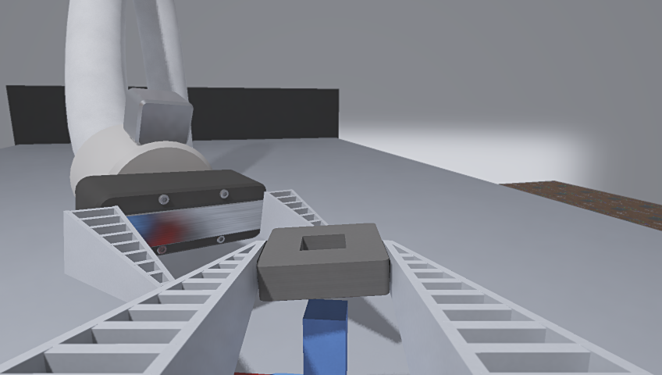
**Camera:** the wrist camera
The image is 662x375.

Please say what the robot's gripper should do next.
Swing the grasped object's tail end 3° to the right, pivoting on its bottom. Twist it 5° clockwise, as seen from its tail end. Move the grasped object 4 mm toward the viewer. Then guide it straight on.
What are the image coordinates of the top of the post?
(326, 309)
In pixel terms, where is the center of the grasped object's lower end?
(325, 272)
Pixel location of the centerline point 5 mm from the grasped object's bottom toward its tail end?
(324, 257)
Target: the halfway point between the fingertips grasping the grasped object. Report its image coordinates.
(324, 249)
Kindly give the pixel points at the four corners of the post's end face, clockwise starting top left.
(308, 298), (347, 300), (345, 320), (302, 318)
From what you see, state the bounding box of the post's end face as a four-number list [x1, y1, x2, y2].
[302, 298, 347, 320]
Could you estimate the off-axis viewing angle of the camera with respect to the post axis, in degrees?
62
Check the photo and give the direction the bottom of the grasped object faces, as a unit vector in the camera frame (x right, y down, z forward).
[0.06, 0.98, 0.19]
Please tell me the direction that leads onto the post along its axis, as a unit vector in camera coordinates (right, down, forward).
[0.00, 0.98, 0.20]
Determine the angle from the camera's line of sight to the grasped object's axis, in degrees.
67
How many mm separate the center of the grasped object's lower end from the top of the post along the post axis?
10 mm
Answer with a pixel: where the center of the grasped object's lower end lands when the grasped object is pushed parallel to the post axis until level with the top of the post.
(325, 302)
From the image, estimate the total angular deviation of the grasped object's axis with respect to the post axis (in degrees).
3
